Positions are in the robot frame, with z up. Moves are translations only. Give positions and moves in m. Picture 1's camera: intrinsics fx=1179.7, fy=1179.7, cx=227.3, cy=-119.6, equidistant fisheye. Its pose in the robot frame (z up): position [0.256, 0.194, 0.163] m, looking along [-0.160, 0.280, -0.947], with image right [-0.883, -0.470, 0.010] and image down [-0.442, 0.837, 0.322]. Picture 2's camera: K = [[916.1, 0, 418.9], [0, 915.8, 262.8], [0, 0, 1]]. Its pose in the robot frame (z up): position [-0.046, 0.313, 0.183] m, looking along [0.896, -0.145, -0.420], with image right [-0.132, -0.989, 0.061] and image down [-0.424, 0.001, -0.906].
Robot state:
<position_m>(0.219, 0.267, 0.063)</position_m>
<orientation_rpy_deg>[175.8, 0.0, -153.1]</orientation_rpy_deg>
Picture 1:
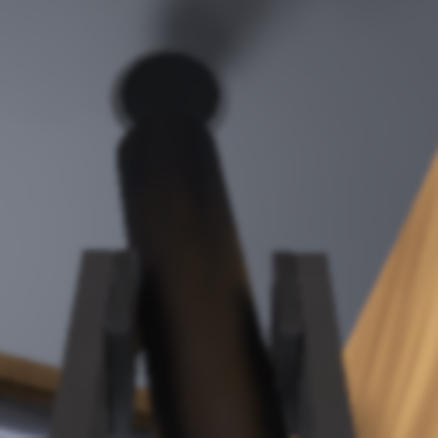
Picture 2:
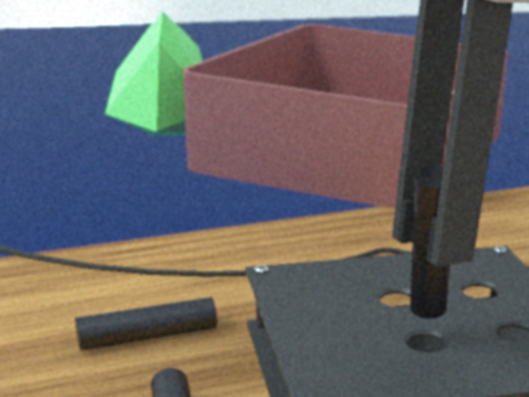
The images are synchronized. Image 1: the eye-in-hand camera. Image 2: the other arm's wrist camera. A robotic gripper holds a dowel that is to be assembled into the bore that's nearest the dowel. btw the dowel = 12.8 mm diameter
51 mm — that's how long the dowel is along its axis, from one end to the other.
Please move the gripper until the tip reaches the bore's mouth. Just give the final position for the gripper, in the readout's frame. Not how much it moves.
(0.219, 0.267, 0.050)
